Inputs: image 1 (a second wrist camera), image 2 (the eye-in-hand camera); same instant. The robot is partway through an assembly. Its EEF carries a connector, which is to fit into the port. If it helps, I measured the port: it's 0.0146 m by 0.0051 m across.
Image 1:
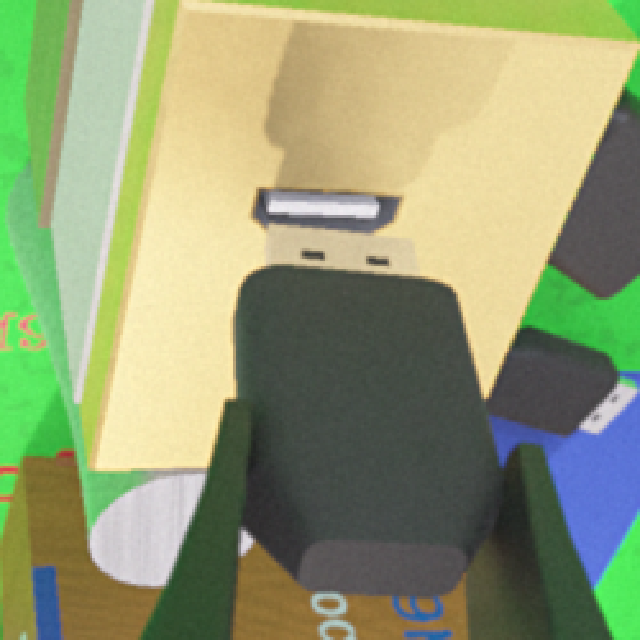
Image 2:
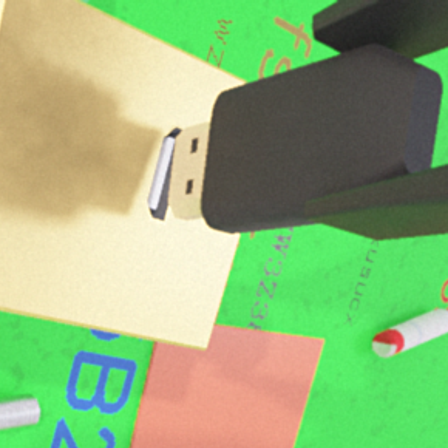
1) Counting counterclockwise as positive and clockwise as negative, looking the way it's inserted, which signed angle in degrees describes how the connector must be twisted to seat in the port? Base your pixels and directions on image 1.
-3°

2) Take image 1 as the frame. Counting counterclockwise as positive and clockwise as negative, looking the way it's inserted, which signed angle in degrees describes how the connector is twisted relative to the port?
3°

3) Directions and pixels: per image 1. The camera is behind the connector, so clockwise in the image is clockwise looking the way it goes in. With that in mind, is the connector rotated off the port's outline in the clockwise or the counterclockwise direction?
It's rotated off in the counterclockwise direction.

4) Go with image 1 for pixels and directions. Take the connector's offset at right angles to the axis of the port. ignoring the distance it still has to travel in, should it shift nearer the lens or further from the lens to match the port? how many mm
nearer the lens, 1 mm

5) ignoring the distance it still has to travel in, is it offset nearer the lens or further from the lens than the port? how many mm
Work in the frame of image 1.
further from the lens, 1 mm

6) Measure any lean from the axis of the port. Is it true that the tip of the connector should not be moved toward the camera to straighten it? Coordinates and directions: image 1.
No

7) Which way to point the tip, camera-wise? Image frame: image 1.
Toward the camera.

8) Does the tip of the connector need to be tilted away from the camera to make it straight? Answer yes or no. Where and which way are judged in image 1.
no

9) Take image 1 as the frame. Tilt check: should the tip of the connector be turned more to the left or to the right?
left

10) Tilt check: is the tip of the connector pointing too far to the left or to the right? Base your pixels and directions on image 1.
right
